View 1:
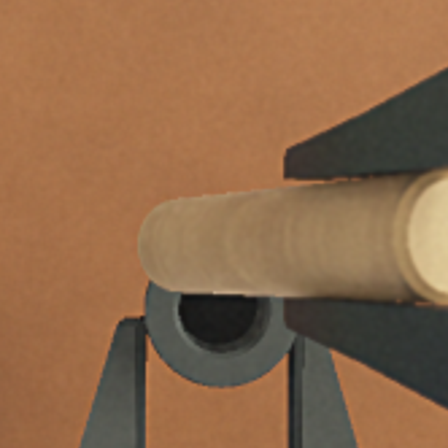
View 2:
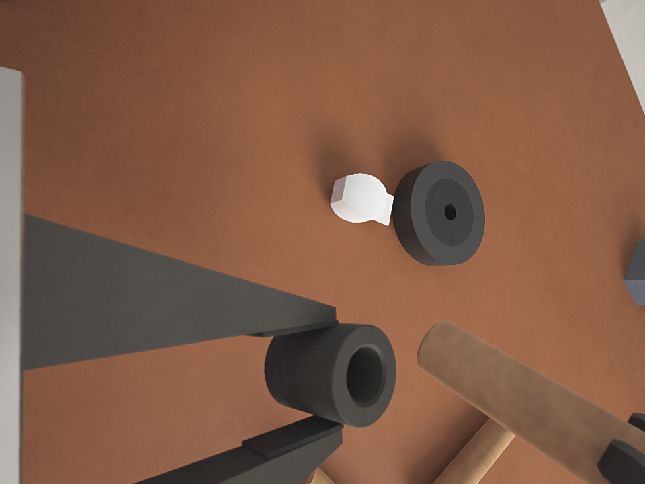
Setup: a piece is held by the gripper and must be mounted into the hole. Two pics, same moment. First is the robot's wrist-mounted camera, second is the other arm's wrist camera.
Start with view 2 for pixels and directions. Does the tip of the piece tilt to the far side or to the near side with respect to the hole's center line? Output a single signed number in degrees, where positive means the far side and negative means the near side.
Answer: -8

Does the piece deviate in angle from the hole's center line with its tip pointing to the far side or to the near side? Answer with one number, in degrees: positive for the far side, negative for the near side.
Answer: -8
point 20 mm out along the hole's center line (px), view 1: (228, 316)
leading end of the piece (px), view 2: (431, 342)

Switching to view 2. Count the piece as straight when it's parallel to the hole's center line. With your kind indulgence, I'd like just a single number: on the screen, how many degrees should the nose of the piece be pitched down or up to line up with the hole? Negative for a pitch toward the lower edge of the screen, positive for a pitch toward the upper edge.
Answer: -25°

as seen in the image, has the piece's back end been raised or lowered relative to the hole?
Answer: it's been lowered.
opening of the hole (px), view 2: (367, 375)
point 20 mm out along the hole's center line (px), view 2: (433, 386)
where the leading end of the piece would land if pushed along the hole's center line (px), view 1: (175, 245)

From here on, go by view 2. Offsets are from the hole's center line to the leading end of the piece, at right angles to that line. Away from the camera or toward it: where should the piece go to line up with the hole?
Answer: Toward it

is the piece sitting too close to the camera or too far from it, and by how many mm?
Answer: too far from the camera, 8.5 mm
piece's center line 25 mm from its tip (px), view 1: (258, 242)
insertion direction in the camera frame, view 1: [-0.03, 0.01, 1.00]
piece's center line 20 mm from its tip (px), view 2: (503, 388)
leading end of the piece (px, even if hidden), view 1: (176, 245)
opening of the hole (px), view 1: (222, 309)
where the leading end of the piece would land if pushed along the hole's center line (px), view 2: (390, 339)

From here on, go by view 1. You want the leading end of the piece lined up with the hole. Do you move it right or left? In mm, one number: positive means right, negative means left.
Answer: 7.8
